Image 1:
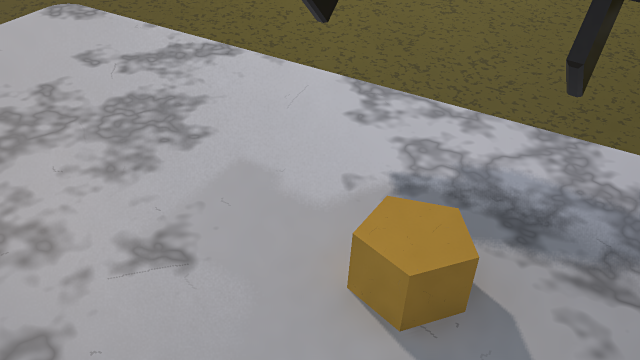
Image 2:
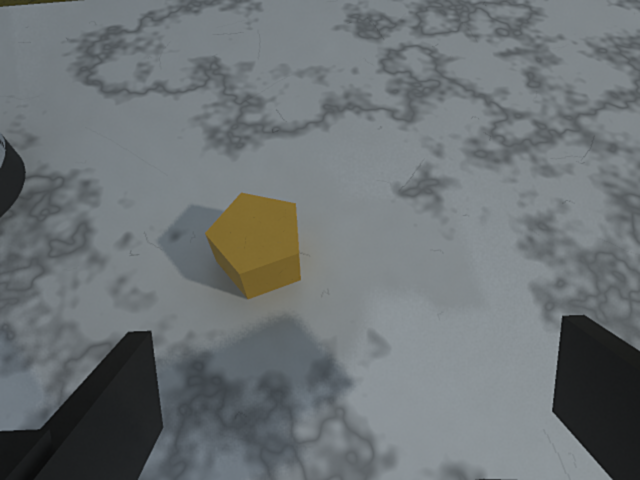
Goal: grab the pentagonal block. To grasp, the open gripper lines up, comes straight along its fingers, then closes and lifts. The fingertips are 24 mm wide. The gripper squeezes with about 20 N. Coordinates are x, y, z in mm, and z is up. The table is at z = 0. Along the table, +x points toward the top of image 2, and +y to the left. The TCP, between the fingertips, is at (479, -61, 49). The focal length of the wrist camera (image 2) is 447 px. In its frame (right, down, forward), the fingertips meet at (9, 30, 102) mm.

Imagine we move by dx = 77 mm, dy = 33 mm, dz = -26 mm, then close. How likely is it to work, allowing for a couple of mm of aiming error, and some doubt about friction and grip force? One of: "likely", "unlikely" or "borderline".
borderline
